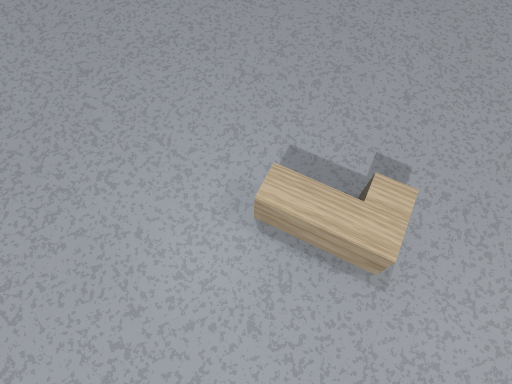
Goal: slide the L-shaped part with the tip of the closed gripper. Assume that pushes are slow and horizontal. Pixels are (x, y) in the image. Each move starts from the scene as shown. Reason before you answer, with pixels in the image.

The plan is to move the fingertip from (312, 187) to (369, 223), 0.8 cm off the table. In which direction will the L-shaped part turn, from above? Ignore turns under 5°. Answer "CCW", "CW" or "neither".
Center of mass: (336, 216)
Looking along the push, its line passes 1.3 cm left of the center of mass.
Pushing on the left turns it clockwise.
Answer: CW

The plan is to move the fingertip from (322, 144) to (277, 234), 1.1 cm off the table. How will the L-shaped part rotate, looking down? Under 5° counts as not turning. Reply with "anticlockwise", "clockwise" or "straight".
Center of mass: (336, 216)
Looking along the push, its line passes 3.0 cm right of the center of mass.
Pushing on the right turns it counterclockwise.
Answer: anticlockwise

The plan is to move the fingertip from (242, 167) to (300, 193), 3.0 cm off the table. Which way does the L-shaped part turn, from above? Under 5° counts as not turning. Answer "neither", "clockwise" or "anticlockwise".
Center of mass: (336, 216)
Looking along the push, its line passes 0.2 cm right of the center of mass.
That leaves almost no lever to turn it.
Answer: neither

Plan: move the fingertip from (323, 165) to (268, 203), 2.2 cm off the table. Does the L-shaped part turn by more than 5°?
Center of mass: (336, 216)
Looking along the push, its line passes 3.2 cm right of the center of mass.
Pushing on the right turns it counterclockwise.
Answer: Yes

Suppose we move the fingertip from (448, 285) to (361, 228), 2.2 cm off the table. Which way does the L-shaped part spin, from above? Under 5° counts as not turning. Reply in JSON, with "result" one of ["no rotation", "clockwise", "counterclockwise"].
Center of mass: (336, 216)
The line of the push goes through the center of mass.
That leaves almost no lever to turn it.
Answer: {"result": "no rotation"}
